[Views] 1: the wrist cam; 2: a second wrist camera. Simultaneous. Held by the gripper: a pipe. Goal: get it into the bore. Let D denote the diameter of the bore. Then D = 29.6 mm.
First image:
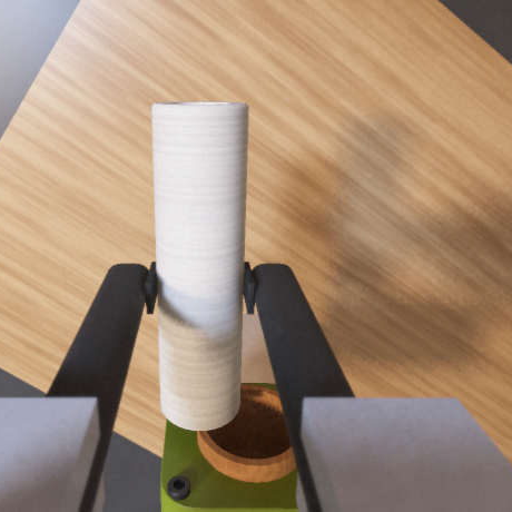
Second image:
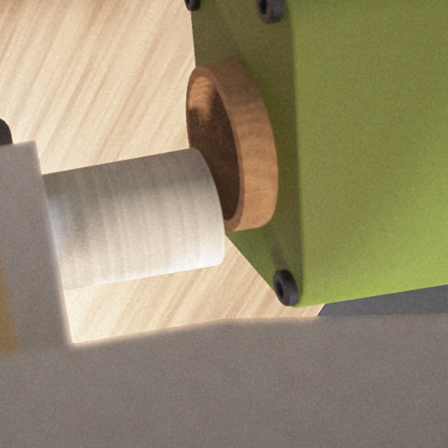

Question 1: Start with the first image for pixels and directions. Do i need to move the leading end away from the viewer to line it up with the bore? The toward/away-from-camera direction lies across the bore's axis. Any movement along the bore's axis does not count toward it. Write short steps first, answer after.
The first image: leading end at [200, 400], bore at [250, 420]
The second image: leading end at [203, 205], bore at [211, 148]
Let g be the gap along the axis, d the offset away from the first image's camera, and s the offset to the right in the first image
s ≈ -16.6 mm
In the first image it looks 4.2 mm out along the axis: 0.75 g + 0.66 d + 0.05 s = 4.2
In the second image it looks 4.0 mm out along the axis: 0.96 g + 0.26 d - 0.11 s = 4.0
Solving: g = 0.3 mm, d = 7.3 mm
Answer: no

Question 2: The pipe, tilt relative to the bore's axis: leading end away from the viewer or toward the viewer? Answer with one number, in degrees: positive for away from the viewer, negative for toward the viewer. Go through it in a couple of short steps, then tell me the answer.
Leading end at [200, 400]
50 mm back along its center line: [200, 261]
If it were straight, that would be at [201, 261]
The difference has a component of 0.4 px away from the viewer
At about 1.32 px/mm, that's 0.4 / 1.32 = 0.3 mm
Its back end leans asin(0.3 / 50) = 0° that way
Answer: 0

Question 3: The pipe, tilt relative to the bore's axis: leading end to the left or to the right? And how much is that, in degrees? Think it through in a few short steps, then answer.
Leading end at [200, 400]
50 mm back along its center line: [200, 261]
If it were straight, that would be at [201, 261]
The difference has a component of 1.5 px to the left
At about 3.31 px/mm, that's 1.5 / 3.31 = 0.5 mm
Its back end leans asin(0.5 / 50) = 1° that way, so its leading end points to the right
Answer: right, 1°
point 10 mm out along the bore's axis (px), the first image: [252, 393]
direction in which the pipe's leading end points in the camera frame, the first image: [0.00, 0.96, 0.28]
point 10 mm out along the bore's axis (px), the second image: [162, 157]
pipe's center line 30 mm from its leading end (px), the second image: [71, 228]
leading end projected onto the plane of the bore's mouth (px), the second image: [204, 205]
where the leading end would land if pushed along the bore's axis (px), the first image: [200, 401]

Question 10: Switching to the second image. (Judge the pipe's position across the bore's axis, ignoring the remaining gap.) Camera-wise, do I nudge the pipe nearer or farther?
nearer

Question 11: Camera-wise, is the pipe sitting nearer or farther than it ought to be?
farther
